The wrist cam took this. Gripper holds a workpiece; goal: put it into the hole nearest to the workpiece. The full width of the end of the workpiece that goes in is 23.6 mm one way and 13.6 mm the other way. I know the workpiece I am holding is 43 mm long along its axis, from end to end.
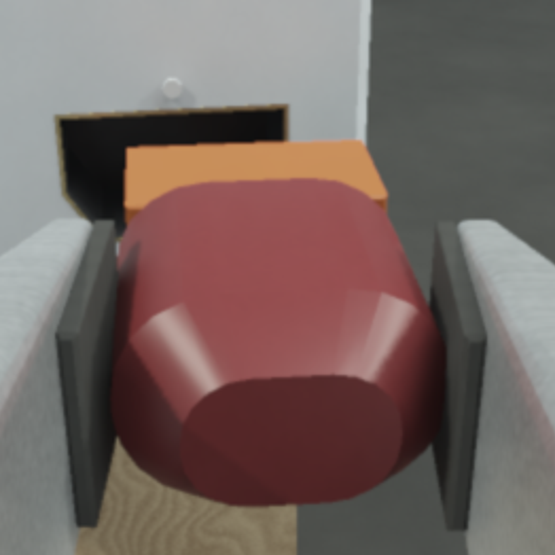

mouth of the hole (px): [176, 175]
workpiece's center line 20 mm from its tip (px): [263, 294]
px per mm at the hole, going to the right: 9.1
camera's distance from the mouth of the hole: 13.1 cm

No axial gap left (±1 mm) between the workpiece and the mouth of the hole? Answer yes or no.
no
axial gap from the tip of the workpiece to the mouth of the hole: 9.7 mm
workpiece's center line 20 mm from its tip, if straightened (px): [272, 294]
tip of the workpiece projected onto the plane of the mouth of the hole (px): [235, 171]

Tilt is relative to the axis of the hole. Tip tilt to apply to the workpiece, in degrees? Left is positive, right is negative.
+2°

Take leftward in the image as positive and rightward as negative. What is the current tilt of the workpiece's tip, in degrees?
-2°
